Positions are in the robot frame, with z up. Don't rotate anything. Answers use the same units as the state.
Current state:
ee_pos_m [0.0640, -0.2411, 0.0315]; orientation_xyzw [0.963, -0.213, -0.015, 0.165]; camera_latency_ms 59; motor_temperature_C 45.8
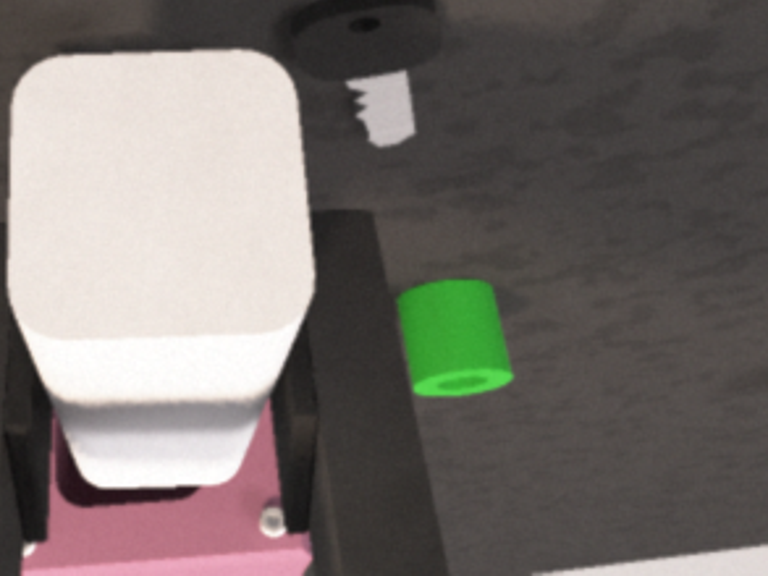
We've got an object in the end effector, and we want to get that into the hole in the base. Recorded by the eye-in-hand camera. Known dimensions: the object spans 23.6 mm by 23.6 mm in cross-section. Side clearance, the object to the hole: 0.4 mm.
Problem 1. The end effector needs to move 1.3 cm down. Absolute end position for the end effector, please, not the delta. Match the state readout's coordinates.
[0.0640, -0.2411, 0.0185]
